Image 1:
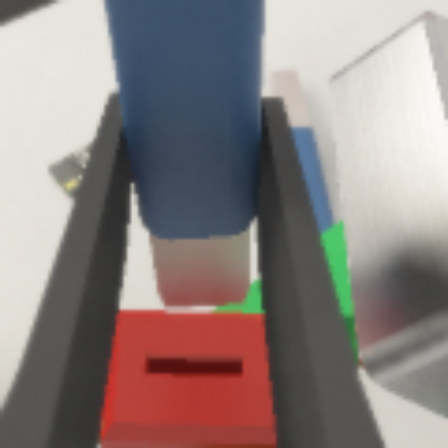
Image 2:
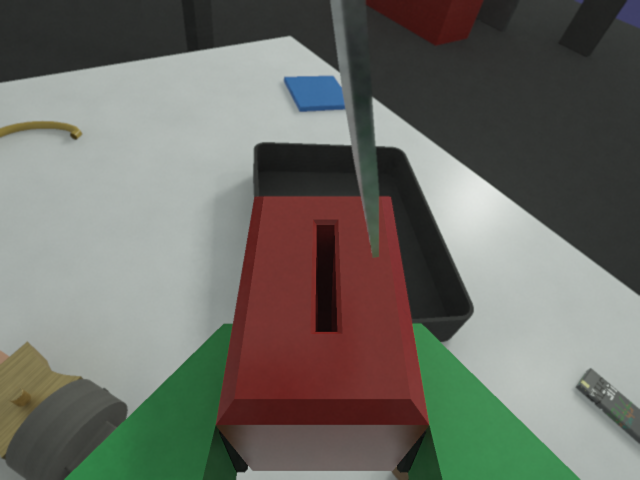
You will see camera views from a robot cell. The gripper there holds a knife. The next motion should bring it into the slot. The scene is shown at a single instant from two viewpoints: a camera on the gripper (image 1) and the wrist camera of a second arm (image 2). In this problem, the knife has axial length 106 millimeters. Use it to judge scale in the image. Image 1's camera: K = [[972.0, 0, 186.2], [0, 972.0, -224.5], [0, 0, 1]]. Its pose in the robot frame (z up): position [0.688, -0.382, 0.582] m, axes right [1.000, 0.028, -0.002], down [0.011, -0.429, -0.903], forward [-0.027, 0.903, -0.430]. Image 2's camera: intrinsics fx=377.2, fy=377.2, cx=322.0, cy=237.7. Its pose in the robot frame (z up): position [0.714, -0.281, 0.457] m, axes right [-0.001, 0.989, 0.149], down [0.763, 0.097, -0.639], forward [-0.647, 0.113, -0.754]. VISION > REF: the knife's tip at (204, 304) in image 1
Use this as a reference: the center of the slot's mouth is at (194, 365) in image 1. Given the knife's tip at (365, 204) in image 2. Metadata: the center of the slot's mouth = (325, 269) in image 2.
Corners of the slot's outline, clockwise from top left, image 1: (148, 356), (241, 359), (242, 374), (147, 372)
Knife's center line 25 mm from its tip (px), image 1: (200, 245)
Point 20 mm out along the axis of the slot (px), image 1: (194, 304)
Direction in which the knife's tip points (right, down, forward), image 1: [0.04, 0.73, 0.69]
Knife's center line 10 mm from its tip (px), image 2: (354, 109)
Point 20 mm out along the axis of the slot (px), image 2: (327, 131)
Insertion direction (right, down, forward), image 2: [0.00, 0.65, 0.76]
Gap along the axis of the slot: 13.0 mm
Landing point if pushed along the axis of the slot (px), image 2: (356, 280)
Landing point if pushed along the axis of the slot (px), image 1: (204, 343)

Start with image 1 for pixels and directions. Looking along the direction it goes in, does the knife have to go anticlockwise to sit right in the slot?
No

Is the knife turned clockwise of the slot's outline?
No.

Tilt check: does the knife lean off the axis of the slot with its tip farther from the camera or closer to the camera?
Farther

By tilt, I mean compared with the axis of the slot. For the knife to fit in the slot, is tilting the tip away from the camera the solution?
No

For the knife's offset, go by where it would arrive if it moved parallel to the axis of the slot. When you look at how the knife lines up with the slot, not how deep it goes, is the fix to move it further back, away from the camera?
No

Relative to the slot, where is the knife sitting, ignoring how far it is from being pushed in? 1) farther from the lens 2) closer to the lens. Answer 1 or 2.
1

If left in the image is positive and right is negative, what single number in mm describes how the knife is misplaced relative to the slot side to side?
-1.6 mm

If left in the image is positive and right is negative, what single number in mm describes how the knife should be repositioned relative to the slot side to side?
+1.6 mm

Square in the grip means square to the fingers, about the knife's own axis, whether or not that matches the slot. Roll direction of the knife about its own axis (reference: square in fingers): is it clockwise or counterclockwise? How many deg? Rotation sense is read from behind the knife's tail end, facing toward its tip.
3.9° counterclockwise

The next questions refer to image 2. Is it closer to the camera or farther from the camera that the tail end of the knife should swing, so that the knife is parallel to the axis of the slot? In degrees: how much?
0.6° closer
